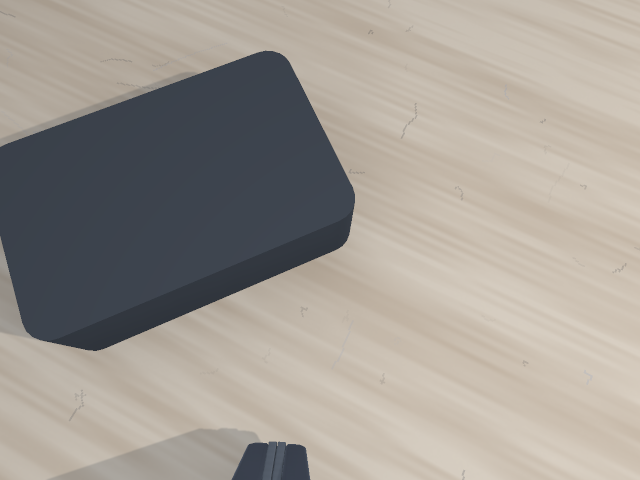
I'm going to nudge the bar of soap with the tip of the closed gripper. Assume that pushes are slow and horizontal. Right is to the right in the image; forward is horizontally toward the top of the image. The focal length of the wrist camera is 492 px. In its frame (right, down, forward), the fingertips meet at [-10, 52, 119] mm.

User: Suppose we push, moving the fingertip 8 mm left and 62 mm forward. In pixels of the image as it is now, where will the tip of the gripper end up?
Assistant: [253, 216]

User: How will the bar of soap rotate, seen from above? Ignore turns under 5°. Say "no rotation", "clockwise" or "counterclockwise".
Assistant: counterclockwise

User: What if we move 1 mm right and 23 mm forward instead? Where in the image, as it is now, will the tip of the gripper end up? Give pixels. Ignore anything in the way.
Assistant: [283, 355]
